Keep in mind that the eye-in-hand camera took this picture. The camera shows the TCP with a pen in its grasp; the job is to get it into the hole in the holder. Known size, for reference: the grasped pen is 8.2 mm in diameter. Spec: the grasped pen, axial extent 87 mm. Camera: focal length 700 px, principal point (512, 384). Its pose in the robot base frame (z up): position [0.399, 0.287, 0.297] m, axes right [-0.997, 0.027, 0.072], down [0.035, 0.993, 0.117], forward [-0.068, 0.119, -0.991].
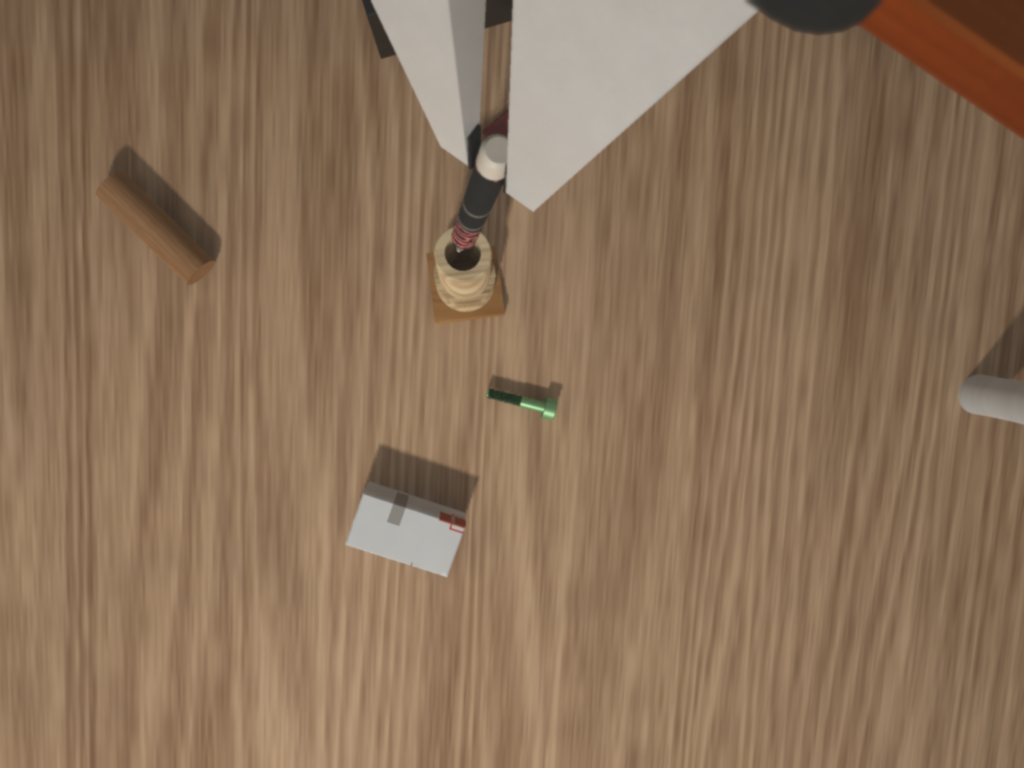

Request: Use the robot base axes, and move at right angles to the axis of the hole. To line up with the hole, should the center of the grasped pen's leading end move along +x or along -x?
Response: -x

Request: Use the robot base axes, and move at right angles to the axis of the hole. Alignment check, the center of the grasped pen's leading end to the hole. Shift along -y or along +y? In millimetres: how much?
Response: 0 mm

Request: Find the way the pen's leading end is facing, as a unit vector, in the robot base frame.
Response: [0.11, 0.18, -0.98]

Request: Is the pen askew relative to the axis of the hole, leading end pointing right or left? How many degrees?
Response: 8° left

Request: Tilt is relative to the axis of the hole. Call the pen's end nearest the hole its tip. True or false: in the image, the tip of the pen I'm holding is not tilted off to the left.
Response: False

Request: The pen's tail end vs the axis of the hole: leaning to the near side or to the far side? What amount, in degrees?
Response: 2° to the near side

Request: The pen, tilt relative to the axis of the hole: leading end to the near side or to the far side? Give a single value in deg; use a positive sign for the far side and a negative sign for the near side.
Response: 2

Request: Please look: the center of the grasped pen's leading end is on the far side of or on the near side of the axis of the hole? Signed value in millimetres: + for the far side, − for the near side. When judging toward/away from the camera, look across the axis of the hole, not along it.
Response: 0

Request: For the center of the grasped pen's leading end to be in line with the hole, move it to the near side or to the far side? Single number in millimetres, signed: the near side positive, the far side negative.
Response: 0

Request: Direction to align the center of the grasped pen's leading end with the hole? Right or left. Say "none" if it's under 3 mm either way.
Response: none

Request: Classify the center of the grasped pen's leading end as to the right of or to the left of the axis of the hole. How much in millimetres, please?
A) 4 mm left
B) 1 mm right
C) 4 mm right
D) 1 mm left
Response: D

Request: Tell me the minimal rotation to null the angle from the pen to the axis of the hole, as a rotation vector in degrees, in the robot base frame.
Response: [1, 7, 2]
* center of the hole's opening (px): (462, 253)
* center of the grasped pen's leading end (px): (458, 250)
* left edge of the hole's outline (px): (444, 254)
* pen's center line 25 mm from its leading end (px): (466, 229)
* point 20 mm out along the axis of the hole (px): (461, 236)
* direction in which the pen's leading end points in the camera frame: [-0.18, 0.07, 0.98]
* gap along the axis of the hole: 4 mm
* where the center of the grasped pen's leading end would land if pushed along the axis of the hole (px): (458, 253)
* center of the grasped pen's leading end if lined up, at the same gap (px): (462, 250)
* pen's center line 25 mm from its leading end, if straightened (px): (456, 228)
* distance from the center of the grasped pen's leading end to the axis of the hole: 1 mm
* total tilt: 8°
